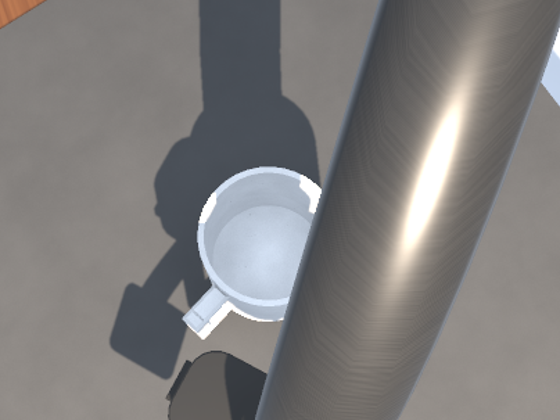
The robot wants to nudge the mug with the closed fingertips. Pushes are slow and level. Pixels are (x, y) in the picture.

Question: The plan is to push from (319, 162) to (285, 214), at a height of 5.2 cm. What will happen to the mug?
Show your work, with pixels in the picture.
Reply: In the picture, it goes mostly down.
The center of mass is at (262, 258).
The push's line passes through the center of mass.
Pushing down, through the center of mass, slides it with almost no turn.
Answer: It slides along with almost no turn.
